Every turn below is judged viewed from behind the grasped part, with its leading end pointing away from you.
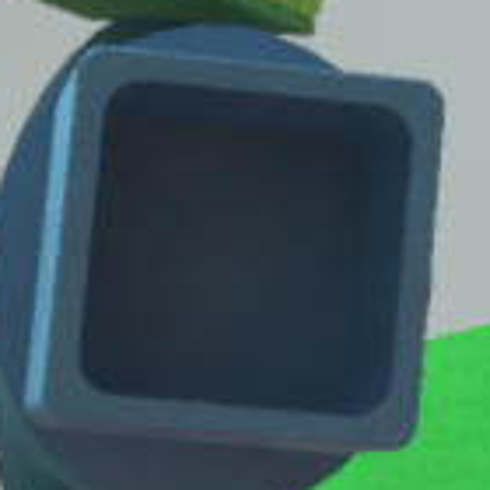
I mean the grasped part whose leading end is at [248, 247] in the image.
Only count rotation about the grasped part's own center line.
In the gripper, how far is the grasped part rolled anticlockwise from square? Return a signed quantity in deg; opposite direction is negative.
-5
